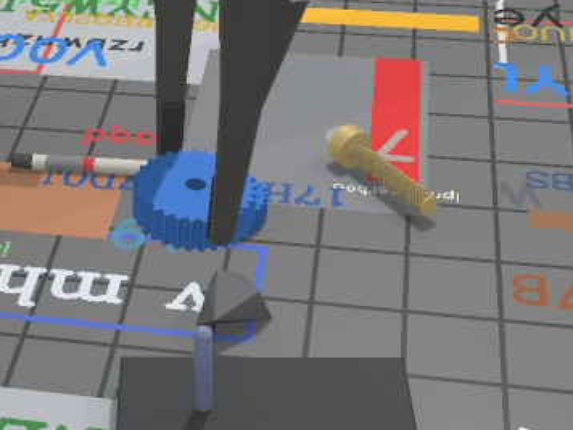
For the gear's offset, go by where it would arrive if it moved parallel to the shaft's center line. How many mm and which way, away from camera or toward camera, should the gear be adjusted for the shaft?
10 mm away from the camera.

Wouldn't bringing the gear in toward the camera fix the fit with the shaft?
No

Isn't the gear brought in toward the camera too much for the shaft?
Yes

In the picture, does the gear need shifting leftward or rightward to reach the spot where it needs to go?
It needs shifting rightward.

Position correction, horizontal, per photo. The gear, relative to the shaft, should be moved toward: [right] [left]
Right

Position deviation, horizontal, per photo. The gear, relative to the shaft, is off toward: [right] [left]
Left

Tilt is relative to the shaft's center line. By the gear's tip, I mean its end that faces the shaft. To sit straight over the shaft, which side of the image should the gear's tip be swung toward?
Right

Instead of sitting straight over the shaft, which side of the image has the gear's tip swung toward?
Left

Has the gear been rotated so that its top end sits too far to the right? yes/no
yes
